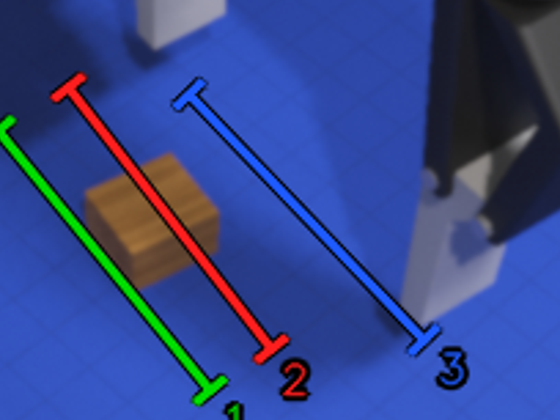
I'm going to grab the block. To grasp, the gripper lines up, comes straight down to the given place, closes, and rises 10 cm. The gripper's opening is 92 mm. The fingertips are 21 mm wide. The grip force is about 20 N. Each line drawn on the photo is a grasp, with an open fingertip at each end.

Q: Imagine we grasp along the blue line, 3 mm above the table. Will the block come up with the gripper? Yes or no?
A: No
